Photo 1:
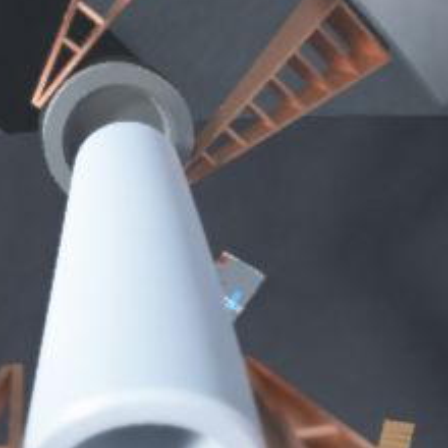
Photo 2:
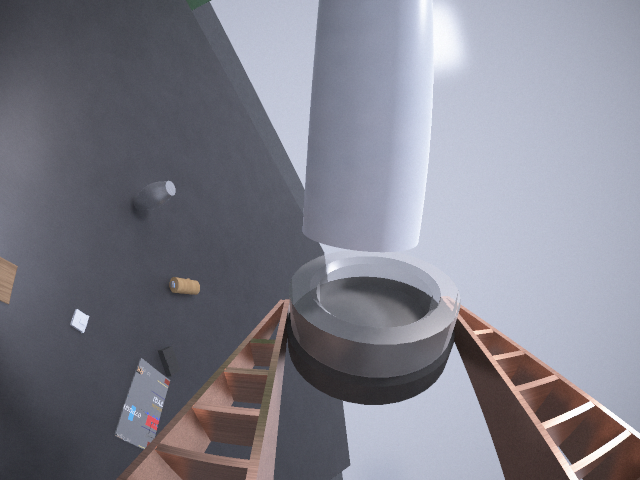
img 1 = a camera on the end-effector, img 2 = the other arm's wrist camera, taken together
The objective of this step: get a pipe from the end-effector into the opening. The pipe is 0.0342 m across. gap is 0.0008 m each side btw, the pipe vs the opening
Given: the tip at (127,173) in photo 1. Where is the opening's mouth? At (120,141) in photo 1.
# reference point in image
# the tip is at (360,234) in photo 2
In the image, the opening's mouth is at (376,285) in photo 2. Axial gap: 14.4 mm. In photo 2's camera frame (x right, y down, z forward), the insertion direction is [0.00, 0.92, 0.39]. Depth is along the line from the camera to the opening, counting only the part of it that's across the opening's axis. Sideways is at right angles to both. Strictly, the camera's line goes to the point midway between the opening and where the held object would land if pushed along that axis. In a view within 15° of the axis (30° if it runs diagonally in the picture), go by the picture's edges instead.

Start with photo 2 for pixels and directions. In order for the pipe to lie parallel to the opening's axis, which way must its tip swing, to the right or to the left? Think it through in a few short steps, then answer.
Tip at (360,234)
50 mm back along its center line: (373,65)
If it were straight, that would be at (365,58)
The difference has a component of 7.7 px to the right
At about 3.62 px/mm, that's 7.7 / 3.62 = 2.1 mm
Its rear end leans asin(2.1 / 50) = 2° that way, so its tip points to the left
Answer: Right
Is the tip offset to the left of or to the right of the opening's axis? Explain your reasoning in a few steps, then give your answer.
Tip at (360,234), opening at (376,285)
Gap along the axis ≈ 14.4 mm
Pushed straight in, it lands at (357,276)
Its miss has a component of 18.8 px to the left
Scale that way ≈ 3.23 px/mm
Offset = 18.8 / 3.23 = 5.8 mm
Answer: Left
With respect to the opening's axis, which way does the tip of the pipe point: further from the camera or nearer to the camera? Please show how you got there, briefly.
Tip at (360,234)
50 mm back along its center line: (373,65)
If it were straight, that would be at (365,58)
The difference has a component of 5.1 px further from the camera
At about 0.75 px/mm, that's 5.1 / 0.75 = 6.8 mm
Its rear end leans asin(6.8 / 50) = 8° that way, so its tip points nearer to the camera
Answer: Nearer
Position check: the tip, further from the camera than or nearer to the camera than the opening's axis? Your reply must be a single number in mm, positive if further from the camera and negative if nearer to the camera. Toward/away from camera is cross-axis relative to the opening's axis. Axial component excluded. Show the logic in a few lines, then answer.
Photo 2: tip at (360,234), opening at (376,285)
Photo 1: tip at (127,173), opening at (120,141)
Let g be the gap along the axis, d the offset away from photo 2's camera, and s the offset to the right in photo 2
s ≈ -5.8 mm
In photo 2 it looks 14.5 mm out along the axis: 0.86 g + 0.52 d + 0.02 s = 14.5
In photo 1 it looks -3.7 mm across the axis (right is positive): -0.99 d - 0.12 s = -3.7
Solving: g = 14.3 mm, d = 4.4 mm
Answer: 4.4
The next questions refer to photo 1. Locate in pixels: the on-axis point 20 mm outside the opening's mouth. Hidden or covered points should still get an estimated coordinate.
(129,155)
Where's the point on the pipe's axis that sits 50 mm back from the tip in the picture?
(132,241)
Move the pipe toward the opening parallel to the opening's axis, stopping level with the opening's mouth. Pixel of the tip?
(121,161)
